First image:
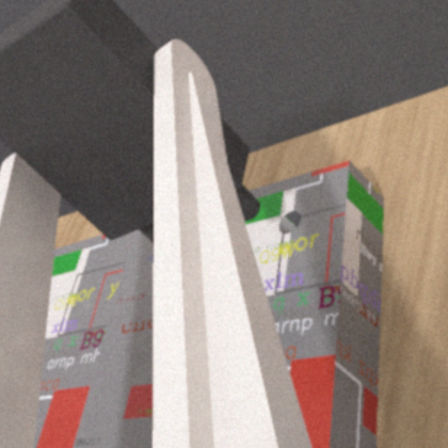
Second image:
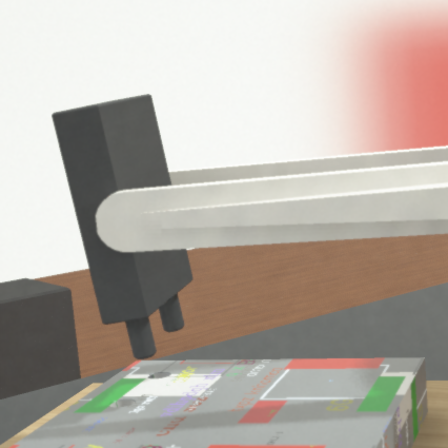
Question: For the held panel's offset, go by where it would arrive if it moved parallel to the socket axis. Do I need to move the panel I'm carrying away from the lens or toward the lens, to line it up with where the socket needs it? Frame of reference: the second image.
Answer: I need to move it away from the lens.

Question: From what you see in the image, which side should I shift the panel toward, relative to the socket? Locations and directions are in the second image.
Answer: The left

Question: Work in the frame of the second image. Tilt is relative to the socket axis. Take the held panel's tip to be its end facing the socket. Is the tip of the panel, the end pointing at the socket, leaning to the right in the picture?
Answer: Yes

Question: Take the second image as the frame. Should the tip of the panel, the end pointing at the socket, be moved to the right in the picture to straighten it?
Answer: No

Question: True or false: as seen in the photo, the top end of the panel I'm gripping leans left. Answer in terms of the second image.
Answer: True
